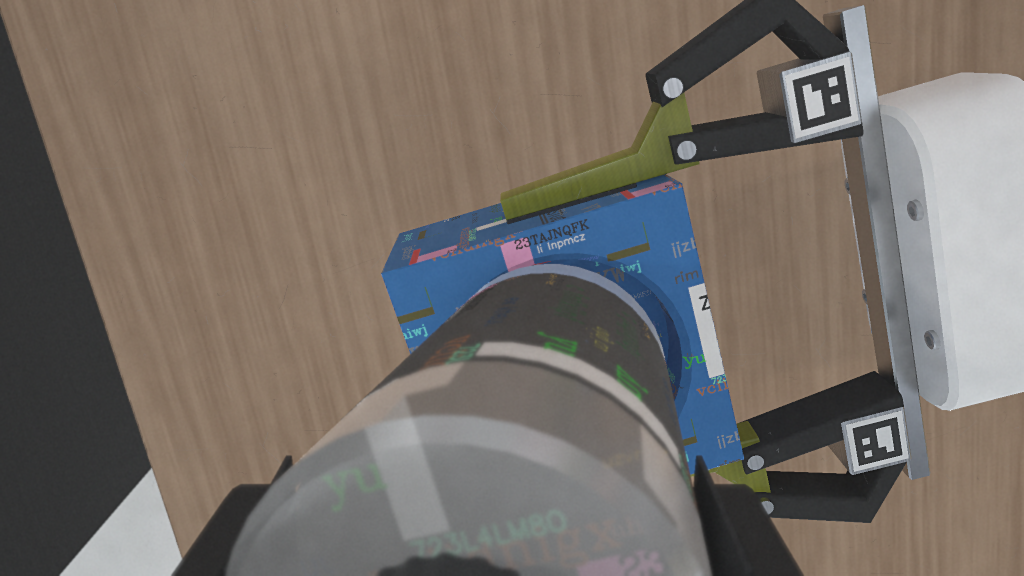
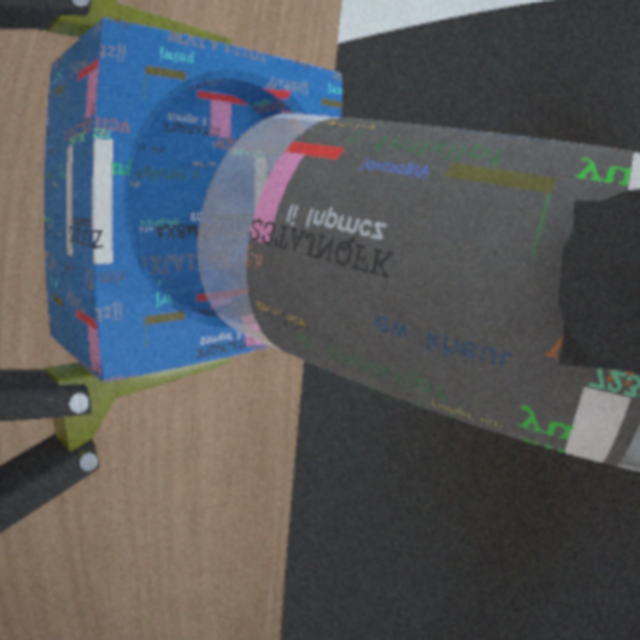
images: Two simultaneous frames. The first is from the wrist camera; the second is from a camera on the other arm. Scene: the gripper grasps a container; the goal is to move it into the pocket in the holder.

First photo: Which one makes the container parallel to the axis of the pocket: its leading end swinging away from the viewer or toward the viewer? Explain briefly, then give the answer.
Leading end at [552, 372]
50 mm back along its center line: [526, 457]
If it were straight, that would be at [583, 489]
The difference has a component of 41.6 px toward the viewer
At about 5.2 px/mm, that's 41.6 / 5.2 = 8.0 mm
Its back end leans asin(8.0 / 50) = 9° that way, so its leading end points away from the viewer
So: Toward
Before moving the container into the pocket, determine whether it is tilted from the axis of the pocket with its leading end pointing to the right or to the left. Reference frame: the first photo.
Right
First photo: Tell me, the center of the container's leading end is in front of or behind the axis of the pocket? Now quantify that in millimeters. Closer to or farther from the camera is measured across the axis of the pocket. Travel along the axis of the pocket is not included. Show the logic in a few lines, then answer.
The first photo: leading end at [552, 372], pocket at [567, 375]
The second photo: leading end at [278, 225], pocket at [243, 198]
Let g be the gap along the axis, d the offset away from the first photo's camera, and s the offset to the right in the first photo
s ≈ -3.2 mm
In the first photo it looks -1.8 mm out along the axis: 0.42 g + 0.91 d + 0.02 s = -1.8
In the second photo it looks 8.1 mm out along the axis: 0.59 g + 0.02 d - 0.81 s = 8.1
Solving: g = 9.5 mm, d = -6.3 mm
So: 6.3 mm in front
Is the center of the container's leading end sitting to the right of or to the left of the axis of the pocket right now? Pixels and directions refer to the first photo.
Left
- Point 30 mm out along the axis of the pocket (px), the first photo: [585, 432]
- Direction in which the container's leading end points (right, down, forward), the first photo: [0.14, -0.17, 0.97]
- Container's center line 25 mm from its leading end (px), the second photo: [369, 248]
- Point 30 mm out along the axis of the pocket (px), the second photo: [332, 198]
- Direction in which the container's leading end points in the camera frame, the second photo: [-0.83, -0.15, 0.54]
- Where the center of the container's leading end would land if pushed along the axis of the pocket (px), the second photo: [253, 224]
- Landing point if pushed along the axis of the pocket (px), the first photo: [548, 356]
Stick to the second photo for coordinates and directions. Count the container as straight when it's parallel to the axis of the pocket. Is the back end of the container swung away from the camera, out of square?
Yes
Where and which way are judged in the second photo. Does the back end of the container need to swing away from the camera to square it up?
No
